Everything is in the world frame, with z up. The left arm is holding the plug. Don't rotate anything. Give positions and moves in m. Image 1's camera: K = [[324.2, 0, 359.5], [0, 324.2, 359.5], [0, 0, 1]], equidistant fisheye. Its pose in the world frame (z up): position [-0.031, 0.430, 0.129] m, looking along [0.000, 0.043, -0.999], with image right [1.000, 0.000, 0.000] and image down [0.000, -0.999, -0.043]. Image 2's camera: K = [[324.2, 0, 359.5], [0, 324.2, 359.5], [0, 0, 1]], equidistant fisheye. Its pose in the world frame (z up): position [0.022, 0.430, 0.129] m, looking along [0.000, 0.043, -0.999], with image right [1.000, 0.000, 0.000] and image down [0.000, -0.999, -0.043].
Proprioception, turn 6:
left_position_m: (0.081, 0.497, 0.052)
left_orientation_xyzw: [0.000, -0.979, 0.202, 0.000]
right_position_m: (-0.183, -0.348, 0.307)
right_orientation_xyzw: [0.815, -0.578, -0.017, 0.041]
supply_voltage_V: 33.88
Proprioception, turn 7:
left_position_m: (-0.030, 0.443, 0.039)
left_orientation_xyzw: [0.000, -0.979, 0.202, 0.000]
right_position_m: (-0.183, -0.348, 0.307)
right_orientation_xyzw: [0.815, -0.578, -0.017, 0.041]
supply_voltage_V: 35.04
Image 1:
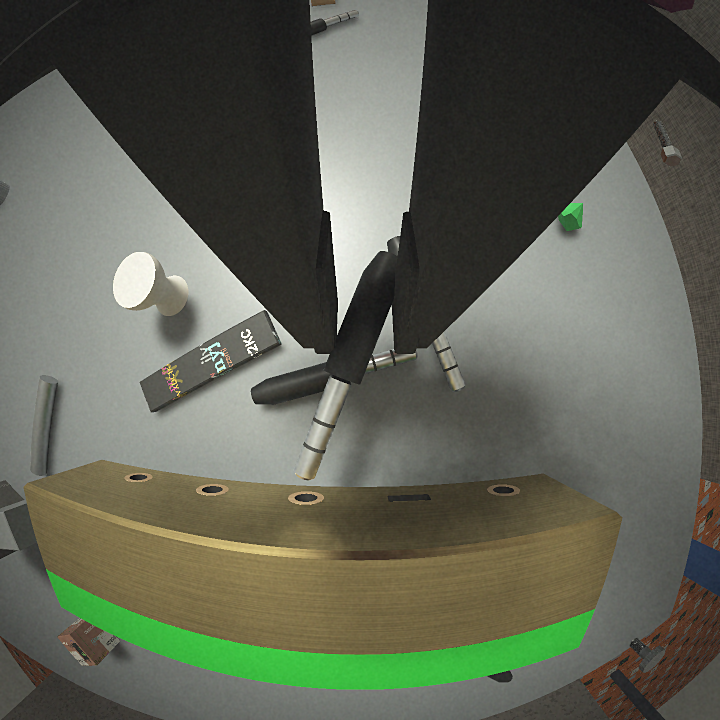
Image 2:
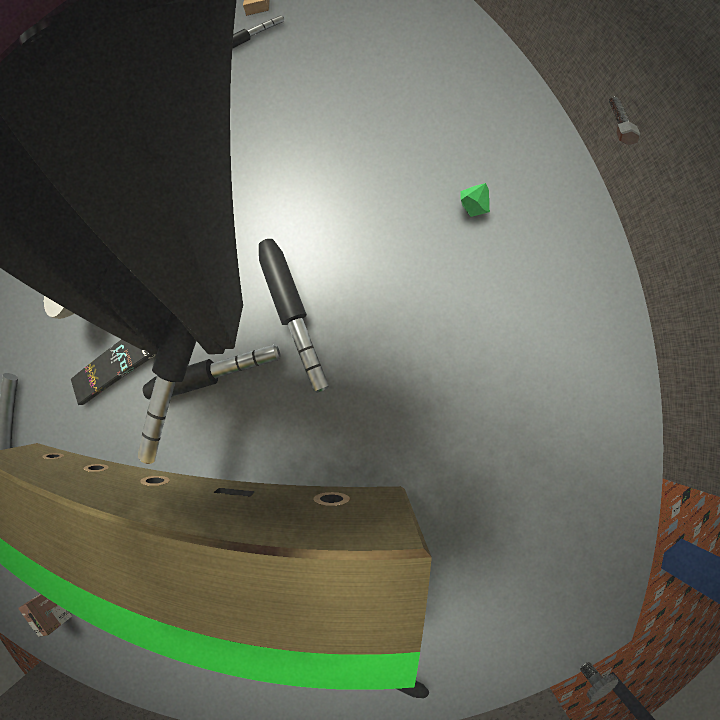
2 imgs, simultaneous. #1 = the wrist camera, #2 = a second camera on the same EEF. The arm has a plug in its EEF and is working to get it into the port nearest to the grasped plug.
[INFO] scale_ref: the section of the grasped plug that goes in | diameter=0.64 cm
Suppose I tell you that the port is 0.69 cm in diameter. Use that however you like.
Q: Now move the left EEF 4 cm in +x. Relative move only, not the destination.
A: (0.040, 0.000, 0.000)
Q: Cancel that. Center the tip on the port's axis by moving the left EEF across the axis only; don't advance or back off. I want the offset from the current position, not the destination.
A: (0.000, 0.000, -0.004)
